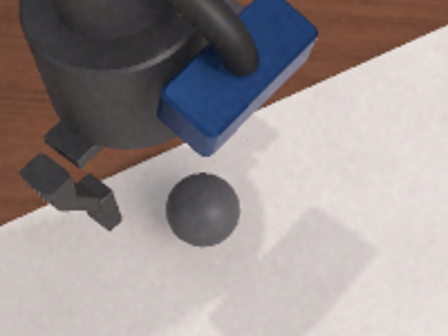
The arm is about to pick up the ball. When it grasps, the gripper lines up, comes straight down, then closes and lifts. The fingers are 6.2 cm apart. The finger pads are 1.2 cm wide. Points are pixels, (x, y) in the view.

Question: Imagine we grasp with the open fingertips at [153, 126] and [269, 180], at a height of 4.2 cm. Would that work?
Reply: No
